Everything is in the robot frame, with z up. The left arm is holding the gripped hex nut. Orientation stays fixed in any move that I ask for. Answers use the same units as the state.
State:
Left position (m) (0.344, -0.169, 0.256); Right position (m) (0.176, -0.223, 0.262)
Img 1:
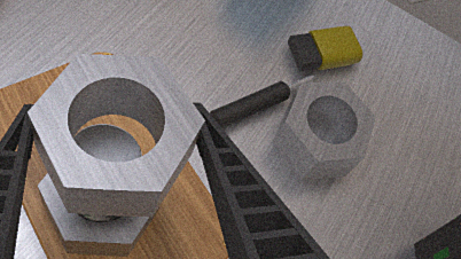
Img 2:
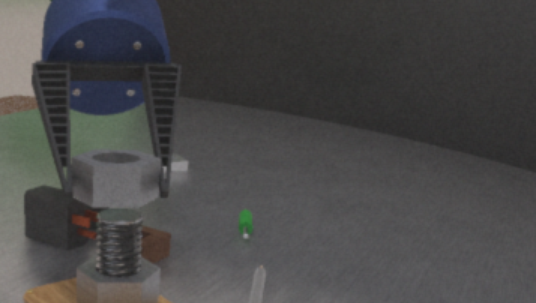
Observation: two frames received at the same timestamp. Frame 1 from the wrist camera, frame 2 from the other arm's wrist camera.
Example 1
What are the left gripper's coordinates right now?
(0.344, -0.169, 0.256)

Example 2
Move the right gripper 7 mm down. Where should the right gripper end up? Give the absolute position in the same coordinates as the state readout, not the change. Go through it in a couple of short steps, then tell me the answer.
Now at (0.176, -0.223, 0.262)
Move by (0.000, 0.000, -0.007)
x: 0.176 + 0.000 = 0.176
y: -0.223 + 0.000 = -0.223
z: 0.262 - 0.007 = 0.255
Answer: (0.176, -0.223, 0.255)
